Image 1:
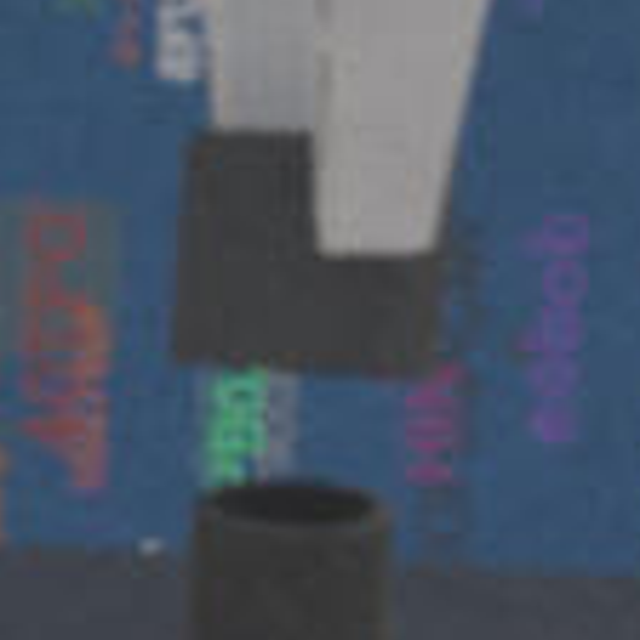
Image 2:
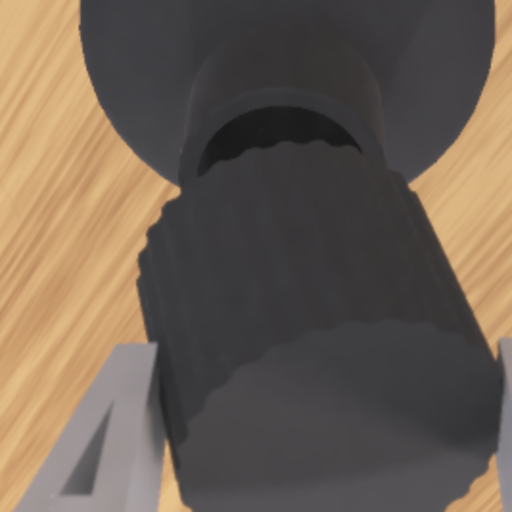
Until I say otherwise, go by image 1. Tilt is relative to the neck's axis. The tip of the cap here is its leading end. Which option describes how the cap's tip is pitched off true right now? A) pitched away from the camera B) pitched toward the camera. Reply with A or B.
B
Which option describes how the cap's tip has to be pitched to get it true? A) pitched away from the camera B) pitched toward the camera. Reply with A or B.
A
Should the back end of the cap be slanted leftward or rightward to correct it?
It should be slanted leftward.
